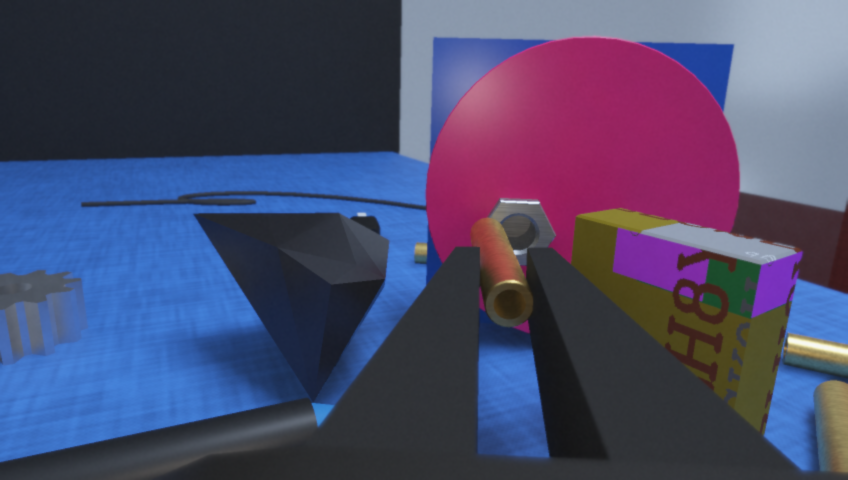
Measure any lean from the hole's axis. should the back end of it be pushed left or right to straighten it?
left
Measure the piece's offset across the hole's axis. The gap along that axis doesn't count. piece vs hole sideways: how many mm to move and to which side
10.0 mm, right
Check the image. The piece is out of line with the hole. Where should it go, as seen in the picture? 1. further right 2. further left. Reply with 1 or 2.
1
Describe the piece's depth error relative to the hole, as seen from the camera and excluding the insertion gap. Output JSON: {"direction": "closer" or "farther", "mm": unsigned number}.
{"direction": "closer", "mm": 2.5}
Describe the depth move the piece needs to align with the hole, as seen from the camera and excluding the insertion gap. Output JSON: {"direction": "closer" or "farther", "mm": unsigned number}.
{"direction": "farther", "mm": 2.5}
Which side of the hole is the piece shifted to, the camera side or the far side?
The camera side, 2.5 mm.
